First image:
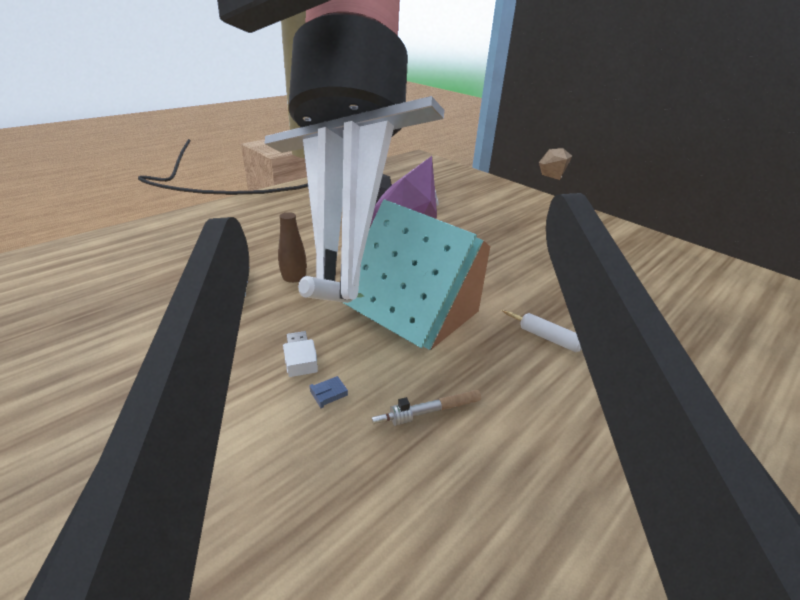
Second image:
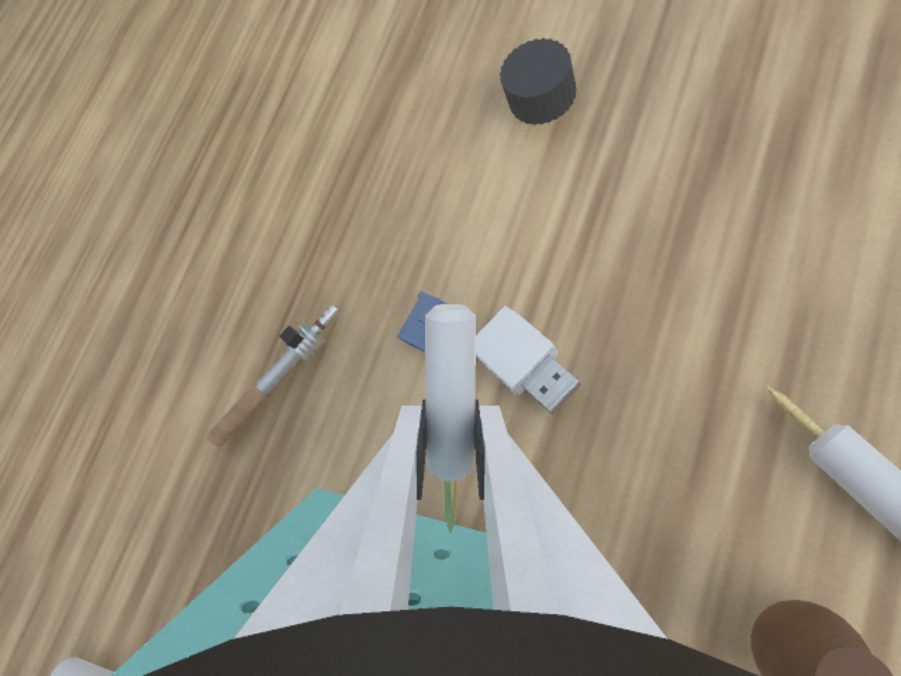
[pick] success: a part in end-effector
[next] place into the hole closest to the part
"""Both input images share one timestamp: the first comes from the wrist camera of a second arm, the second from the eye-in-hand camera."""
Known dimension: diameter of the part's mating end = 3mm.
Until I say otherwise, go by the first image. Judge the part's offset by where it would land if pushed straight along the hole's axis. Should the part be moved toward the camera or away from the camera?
toward the camera
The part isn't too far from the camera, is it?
Yes, it is.
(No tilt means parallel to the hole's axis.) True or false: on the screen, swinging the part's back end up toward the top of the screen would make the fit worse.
False
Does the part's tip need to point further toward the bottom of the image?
Yes
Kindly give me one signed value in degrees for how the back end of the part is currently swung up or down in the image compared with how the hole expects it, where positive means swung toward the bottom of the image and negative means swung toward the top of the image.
+5°
